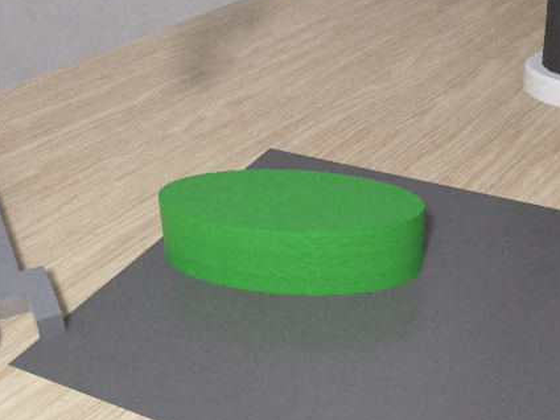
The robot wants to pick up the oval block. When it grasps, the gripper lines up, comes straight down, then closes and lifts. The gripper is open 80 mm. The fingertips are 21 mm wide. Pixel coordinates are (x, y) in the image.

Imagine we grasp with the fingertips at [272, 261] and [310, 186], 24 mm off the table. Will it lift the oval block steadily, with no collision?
Yes.
